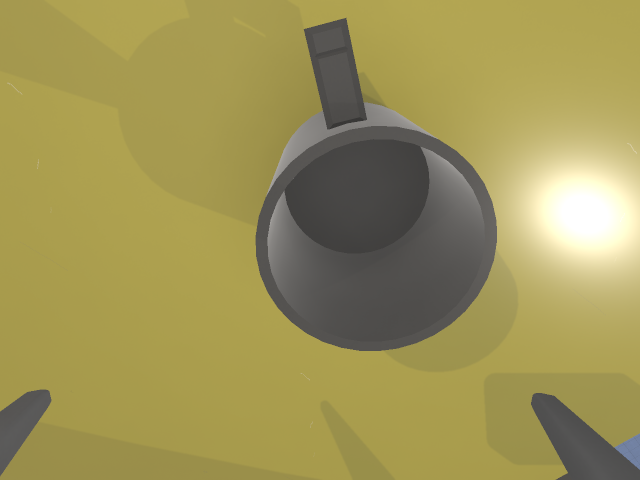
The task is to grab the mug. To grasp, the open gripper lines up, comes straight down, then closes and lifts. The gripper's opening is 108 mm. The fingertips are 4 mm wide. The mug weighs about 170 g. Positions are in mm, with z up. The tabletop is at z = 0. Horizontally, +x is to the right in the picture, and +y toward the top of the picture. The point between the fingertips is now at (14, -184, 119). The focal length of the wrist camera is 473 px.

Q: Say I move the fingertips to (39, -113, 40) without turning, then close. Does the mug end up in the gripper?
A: Yes

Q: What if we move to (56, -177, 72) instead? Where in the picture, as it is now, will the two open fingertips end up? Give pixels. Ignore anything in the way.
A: (261, 278) and (605, 281)

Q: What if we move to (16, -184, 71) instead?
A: (135, 297) and (475, 300)

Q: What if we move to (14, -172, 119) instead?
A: (39, 349) and (540, 353)

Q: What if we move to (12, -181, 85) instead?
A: (103, 308) and (476, 311)

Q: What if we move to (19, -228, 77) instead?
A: (154, 421) and (471, 423)

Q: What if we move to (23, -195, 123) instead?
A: (88, 449) and (572, 452)
